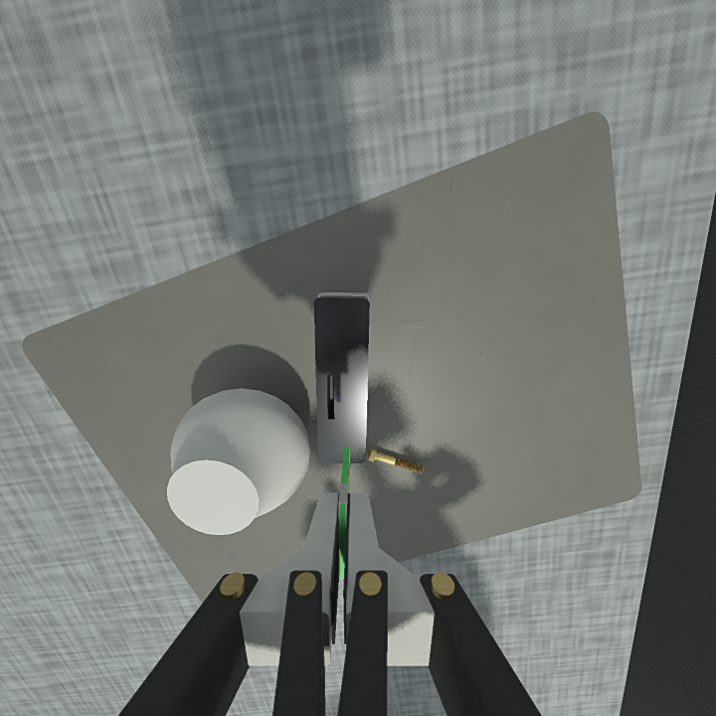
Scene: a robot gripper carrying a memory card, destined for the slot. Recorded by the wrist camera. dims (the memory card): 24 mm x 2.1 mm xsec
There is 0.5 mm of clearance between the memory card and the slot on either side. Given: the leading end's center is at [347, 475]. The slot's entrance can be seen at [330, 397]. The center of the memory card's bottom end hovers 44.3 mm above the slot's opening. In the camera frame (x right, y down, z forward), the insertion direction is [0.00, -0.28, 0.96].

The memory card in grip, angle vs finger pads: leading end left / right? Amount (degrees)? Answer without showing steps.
0 degrees

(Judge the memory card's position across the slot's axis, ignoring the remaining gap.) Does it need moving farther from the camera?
No.

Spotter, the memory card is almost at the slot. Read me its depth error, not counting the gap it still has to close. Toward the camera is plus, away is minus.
-12 mm

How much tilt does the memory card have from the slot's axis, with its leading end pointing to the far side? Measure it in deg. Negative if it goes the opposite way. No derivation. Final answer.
+7

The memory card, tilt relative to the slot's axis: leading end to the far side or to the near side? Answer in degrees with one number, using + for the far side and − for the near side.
+7

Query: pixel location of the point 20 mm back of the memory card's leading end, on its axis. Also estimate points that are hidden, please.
[344, 511]

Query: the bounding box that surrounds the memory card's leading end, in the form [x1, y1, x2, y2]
[344, 446, 350, 503]

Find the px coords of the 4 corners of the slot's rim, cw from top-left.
[327, 375], [333, 375], [333, 419], [328, 418]

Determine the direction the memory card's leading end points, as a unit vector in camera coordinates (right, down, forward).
[0.00, -0.16, 0.99]

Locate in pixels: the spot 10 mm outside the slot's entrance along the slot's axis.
[328, 406]

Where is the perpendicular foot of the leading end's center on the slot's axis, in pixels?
[319, 446]

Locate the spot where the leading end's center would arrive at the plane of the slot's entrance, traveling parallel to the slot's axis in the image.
[350, 420]

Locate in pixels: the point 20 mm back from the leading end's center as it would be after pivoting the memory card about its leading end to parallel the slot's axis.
[345, 517]
